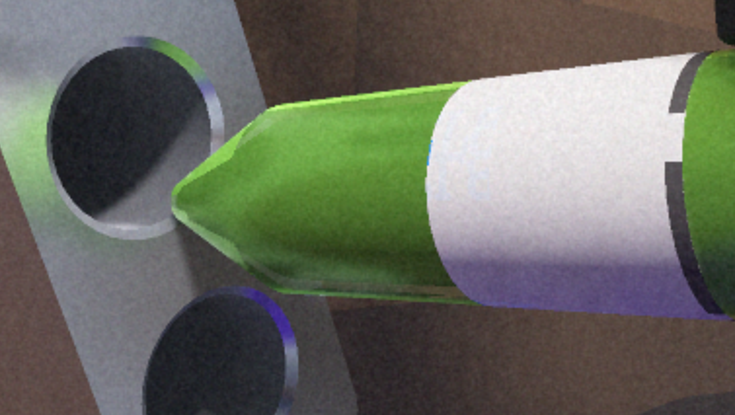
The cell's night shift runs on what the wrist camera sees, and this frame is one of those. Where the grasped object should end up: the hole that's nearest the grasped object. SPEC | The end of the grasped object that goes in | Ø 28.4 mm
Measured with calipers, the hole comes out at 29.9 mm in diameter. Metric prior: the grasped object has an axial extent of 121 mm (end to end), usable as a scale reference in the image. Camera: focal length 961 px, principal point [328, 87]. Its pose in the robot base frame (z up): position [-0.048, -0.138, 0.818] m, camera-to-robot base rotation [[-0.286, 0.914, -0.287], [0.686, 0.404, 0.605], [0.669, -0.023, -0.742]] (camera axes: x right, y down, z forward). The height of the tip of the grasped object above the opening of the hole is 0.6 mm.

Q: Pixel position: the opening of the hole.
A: [141, 137]
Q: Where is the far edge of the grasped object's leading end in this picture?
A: [203, 202]
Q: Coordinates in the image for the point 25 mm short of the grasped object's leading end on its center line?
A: [294, 197]
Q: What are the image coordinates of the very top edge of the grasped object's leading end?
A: [187, 179]
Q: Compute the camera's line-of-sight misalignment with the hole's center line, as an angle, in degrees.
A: 31
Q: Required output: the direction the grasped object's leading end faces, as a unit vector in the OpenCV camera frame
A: [-0.74, 0.10, 0.66]
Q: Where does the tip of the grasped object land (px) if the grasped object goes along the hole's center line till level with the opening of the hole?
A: [185, 200]
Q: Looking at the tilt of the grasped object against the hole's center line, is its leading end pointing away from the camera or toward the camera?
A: Toward
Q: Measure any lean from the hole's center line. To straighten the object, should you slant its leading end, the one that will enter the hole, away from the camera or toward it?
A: away
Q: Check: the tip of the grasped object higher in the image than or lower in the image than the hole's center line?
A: Lower
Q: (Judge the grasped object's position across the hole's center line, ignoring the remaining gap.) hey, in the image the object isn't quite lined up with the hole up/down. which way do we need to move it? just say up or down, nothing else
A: up
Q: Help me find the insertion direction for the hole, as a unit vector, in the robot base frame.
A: [0.00, 0.00, -1.00]
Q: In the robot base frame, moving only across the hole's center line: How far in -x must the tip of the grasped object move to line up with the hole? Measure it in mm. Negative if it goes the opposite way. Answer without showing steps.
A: 6.7
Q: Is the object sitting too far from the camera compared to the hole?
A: Yes
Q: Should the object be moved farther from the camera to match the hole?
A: No
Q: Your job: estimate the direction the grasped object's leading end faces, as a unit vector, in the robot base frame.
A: [0.11, -0.07, -0.99]
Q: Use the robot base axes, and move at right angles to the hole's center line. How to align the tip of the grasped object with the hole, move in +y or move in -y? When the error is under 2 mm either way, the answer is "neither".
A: -y
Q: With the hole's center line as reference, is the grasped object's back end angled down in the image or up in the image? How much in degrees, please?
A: 5° up
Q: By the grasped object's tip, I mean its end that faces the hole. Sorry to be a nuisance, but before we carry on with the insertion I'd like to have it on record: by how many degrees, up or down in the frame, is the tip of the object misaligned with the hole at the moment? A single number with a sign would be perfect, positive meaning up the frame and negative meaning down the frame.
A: -5°
